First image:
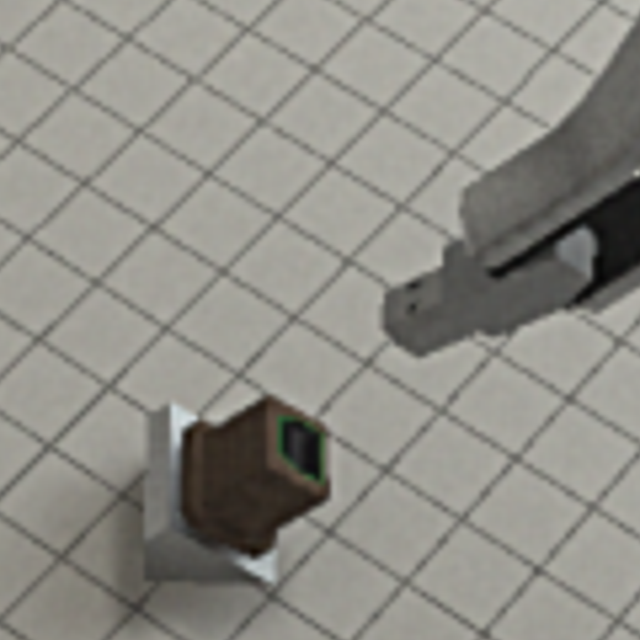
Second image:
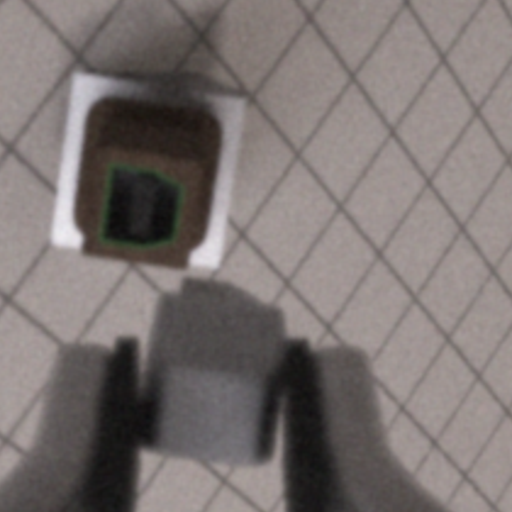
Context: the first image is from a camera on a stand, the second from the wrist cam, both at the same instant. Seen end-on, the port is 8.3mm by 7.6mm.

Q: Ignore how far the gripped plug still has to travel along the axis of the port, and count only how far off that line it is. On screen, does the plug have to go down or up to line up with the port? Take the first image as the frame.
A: Down
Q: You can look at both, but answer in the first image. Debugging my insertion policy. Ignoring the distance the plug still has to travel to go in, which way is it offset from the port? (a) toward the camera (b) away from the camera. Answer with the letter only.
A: a
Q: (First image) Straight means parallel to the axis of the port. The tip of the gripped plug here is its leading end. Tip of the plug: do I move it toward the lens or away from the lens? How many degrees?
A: Toward the lens, 3°
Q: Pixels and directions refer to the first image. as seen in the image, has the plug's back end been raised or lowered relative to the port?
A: it's been lowered.
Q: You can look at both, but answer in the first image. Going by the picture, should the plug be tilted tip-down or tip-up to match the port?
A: tip-down
